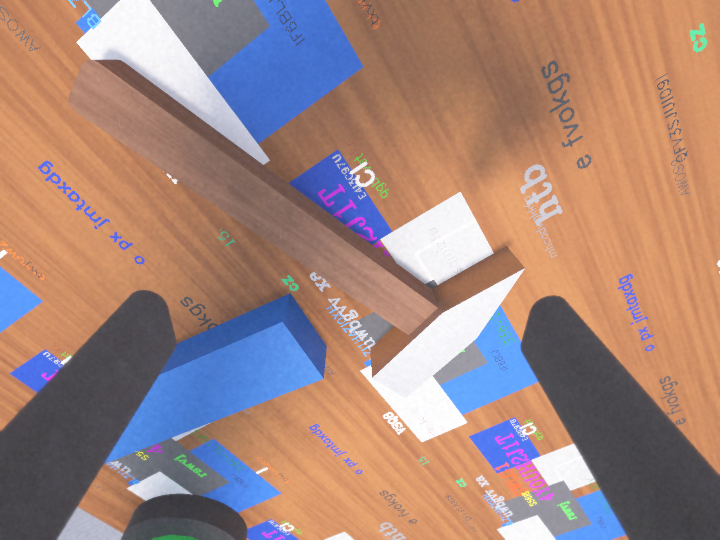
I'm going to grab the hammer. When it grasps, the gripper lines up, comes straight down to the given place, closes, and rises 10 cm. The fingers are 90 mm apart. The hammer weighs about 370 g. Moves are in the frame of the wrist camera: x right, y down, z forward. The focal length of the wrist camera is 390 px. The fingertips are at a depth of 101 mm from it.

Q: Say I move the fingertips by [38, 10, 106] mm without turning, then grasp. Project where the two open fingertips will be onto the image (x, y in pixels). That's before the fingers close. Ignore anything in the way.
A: [341, 313] and [510, 316]

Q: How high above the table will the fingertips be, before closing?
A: 8 mm

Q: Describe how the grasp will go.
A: It's held firmly, and lifts cleanly.
